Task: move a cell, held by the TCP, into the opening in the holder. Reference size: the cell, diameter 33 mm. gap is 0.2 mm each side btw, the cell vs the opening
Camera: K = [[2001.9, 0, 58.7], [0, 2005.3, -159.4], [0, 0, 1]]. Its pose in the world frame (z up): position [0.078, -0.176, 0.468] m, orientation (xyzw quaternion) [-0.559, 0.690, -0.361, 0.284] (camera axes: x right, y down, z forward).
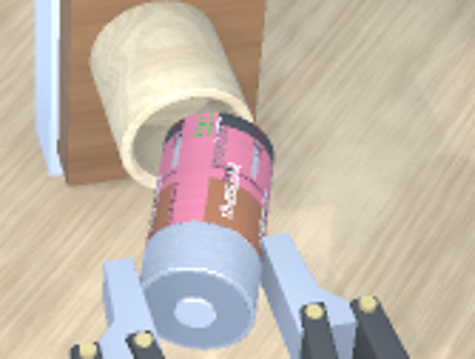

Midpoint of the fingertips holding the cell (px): [195, 266]
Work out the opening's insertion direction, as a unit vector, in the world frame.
[1.00, 0.00, 0.00]
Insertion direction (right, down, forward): [-0.21, -0.57, 0.80]
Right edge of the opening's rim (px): [239, 121]
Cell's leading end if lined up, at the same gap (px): [197, 166]
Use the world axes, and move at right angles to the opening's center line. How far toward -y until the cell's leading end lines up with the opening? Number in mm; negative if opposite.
-6.3
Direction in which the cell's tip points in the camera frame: [0.17, -0.59, 0.79]
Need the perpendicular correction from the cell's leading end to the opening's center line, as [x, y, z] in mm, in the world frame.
[0.0, 6.3, -4.7]
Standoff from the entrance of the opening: 10.4 mm
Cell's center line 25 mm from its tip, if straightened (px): [242, 211]
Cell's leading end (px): [218, 151]
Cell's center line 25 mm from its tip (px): [209, 213]
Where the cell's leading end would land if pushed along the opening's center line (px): [209, 127]
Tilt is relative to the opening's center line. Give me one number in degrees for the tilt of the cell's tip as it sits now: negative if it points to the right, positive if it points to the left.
-21°
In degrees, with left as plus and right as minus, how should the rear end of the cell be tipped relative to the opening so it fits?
-21°
